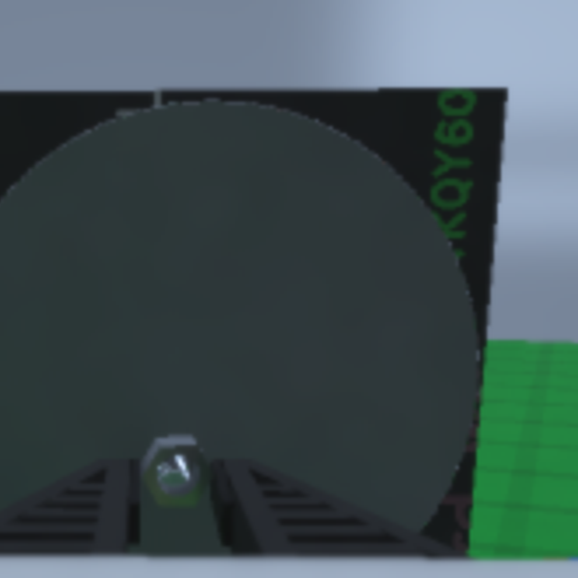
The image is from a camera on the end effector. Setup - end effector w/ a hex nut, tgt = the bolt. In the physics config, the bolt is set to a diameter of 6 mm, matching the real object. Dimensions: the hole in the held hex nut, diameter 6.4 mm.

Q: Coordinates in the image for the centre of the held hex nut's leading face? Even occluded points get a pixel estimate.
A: [173, 466]
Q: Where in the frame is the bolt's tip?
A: [173, 487]
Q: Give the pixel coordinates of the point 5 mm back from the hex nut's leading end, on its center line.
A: [178, 475]
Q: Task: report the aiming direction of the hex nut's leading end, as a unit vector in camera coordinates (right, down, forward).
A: [-0.10, -0.34, 0.94]
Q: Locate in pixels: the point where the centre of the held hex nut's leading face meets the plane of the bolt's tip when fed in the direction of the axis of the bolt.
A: [171, 449]
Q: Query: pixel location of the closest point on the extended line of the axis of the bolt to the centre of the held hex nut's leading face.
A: [175, 505]
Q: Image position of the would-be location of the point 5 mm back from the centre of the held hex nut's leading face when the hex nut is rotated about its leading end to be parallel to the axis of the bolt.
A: [174, 474]
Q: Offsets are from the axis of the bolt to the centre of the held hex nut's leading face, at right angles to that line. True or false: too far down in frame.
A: False
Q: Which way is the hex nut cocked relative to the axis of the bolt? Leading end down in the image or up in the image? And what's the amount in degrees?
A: Hard to tell from this view: probably between 10° up and 18° down. I'd look again from closer, or from another side.
